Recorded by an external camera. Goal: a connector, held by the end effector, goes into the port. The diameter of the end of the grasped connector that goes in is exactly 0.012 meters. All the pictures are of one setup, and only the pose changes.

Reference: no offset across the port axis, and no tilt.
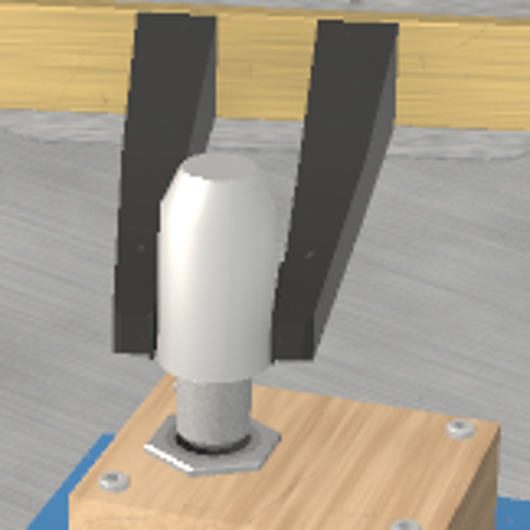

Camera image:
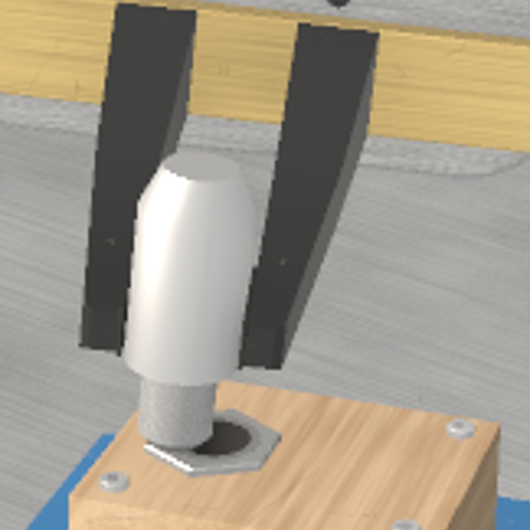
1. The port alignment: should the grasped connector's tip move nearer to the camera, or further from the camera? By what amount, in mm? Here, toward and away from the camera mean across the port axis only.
Further, 5 mm
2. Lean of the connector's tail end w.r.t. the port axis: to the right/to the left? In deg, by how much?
Right, 4 degrees

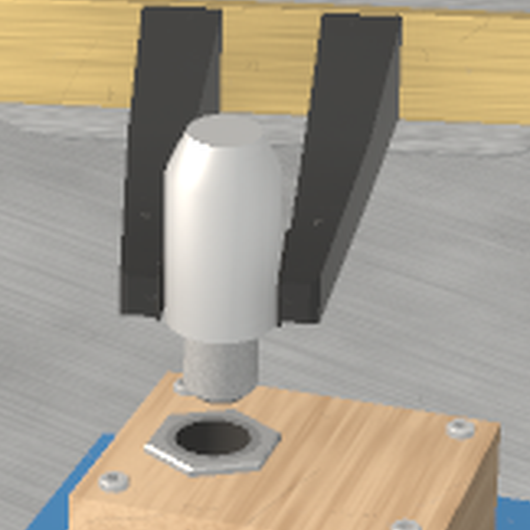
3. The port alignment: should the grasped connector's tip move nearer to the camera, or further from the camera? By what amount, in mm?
Nearer, 4 mm
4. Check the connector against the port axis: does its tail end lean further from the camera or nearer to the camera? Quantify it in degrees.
Nearer, 5 degrees
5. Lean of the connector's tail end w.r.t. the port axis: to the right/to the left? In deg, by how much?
0 degrees

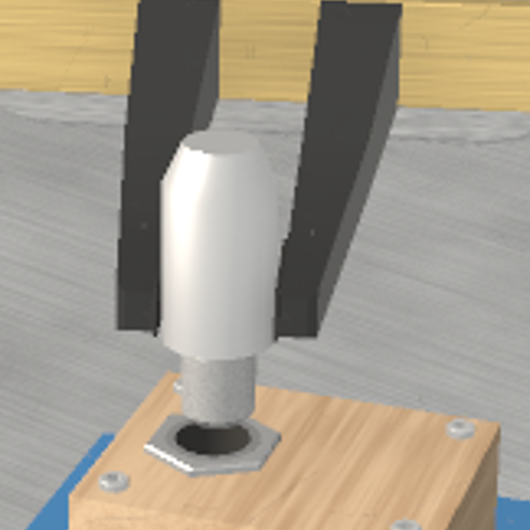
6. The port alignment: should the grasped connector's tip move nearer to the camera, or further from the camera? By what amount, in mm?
Further, 1 mm
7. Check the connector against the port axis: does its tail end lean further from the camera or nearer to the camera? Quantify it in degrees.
Further, 2 degrees
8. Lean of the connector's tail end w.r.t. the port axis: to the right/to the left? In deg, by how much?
Left, 1 degree

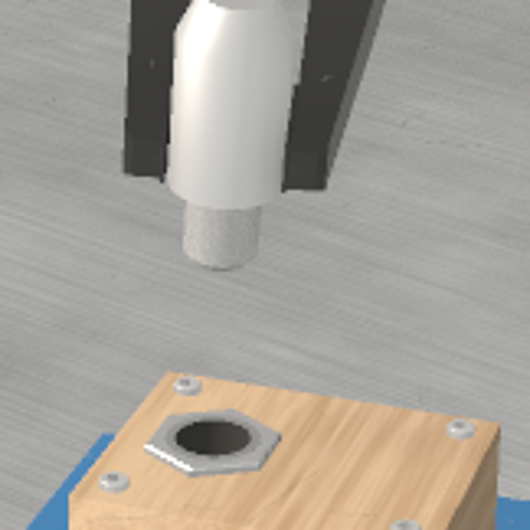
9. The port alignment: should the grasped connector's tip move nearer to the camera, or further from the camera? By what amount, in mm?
Nearer, 4 mm
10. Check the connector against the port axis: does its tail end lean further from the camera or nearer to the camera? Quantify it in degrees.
Nearer, 7 degrees
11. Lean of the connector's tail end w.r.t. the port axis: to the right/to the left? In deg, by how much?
Right, 2 degrees

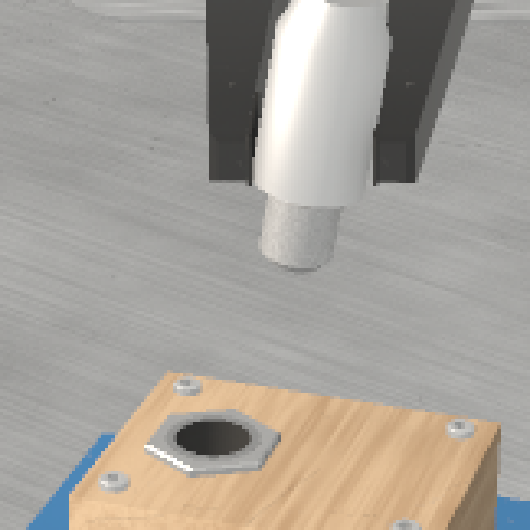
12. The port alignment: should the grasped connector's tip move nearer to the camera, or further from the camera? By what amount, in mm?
Nearer, 6 mm
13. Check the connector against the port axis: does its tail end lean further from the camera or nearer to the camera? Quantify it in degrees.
Nearer, 3 degrees
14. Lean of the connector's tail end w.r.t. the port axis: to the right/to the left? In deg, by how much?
Right, 7 degrees

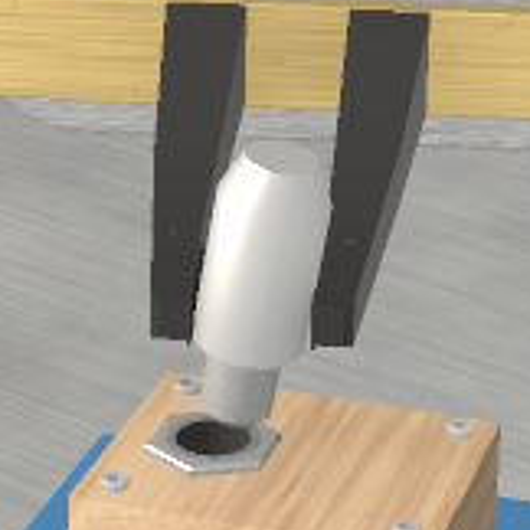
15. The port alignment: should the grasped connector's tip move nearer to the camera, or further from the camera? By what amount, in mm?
Nearer, 4 mm
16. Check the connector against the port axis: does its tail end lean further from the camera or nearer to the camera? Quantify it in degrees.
Nearer, 4 degrees
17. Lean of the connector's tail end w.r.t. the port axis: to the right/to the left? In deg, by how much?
Right, 8 degrees

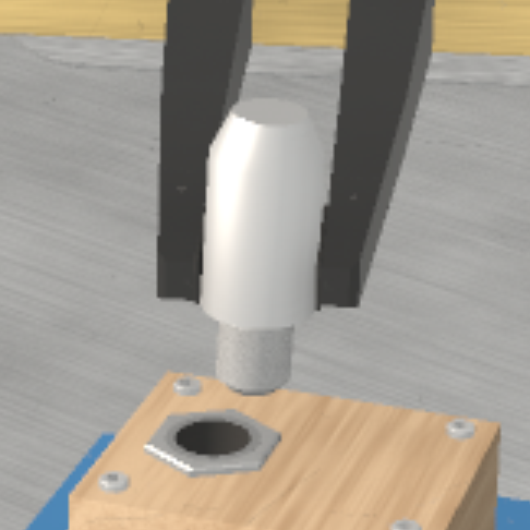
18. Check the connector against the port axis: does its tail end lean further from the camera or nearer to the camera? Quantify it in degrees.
0 degrees
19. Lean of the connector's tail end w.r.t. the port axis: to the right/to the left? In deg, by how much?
Right, 2 degrees
